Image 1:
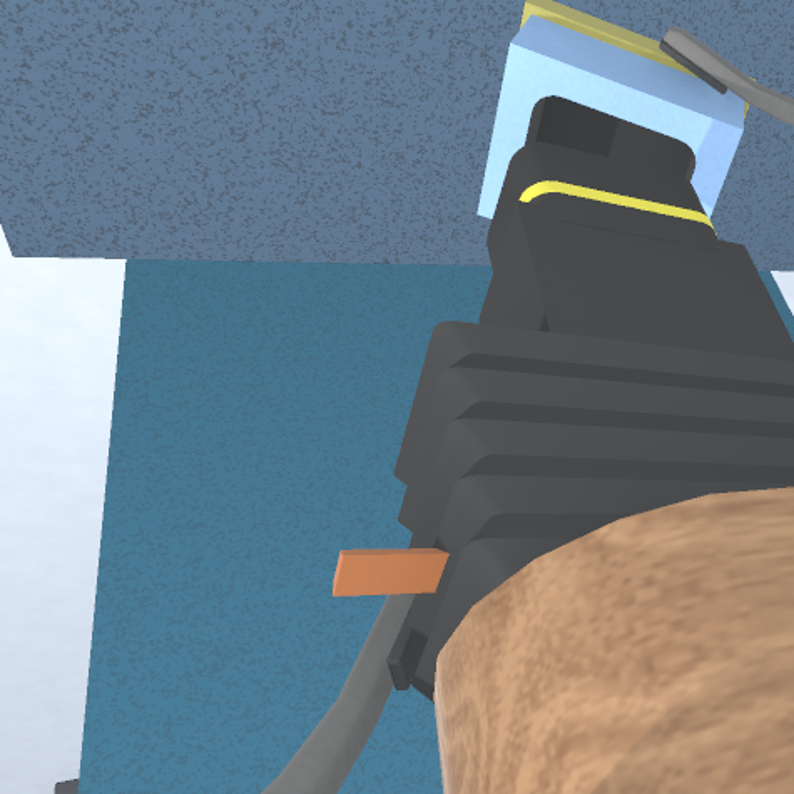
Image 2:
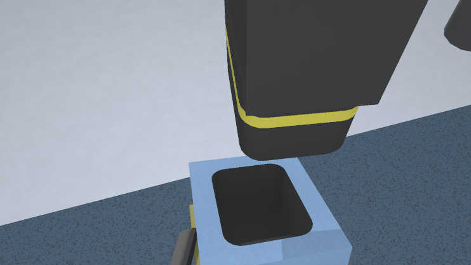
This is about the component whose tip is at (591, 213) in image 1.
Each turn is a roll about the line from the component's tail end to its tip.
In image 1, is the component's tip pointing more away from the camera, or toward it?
away

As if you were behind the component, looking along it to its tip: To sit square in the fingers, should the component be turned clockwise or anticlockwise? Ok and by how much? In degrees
25° anticlockwise

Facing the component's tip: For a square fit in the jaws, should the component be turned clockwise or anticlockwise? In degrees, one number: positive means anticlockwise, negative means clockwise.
-25

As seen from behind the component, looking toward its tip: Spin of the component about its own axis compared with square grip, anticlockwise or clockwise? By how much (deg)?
25° clockwise
